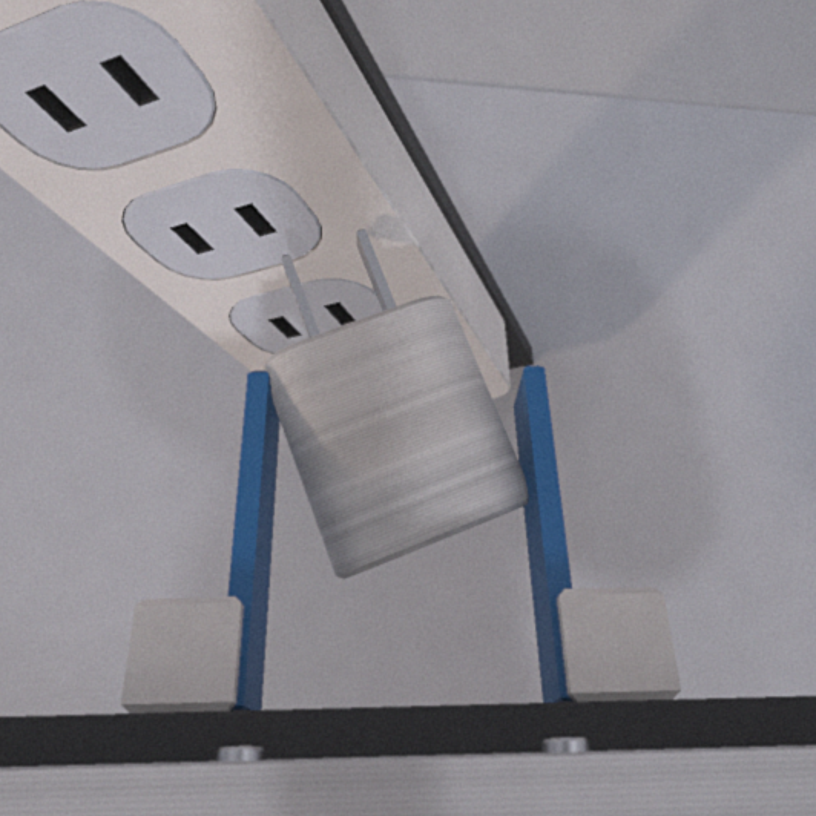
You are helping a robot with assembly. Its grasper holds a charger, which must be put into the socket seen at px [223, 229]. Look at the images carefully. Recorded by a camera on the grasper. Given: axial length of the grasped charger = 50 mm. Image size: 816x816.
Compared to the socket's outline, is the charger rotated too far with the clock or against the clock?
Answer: with
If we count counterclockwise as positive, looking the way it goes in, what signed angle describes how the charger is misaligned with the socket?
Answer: -22°
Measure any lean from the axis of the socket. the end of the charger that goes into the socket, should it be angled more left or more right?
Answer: right
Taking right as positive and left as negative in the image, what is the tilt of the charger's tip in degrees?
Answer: -23°
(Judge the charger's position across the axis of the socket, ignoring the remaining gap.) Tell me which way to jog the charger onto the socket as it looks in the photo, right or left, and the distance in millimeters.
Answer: Left, 16.6 millimeters
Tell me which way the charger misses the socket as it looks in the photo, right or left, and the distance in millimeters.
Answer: Right, 16.6 millimeters
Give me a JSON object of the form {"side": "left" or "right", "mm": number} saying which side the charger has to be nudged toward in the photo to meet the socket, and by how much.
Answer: {"side": "left", "mm": 16.6}
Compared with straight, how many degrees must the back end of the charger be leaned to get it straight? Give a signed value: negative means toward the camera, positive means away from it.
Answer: -13°
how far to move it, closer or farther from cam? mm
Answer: farther, 7.5 mm
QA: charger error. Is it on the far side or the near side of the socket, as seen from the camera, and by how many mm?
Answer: Near side, 7.5 mm
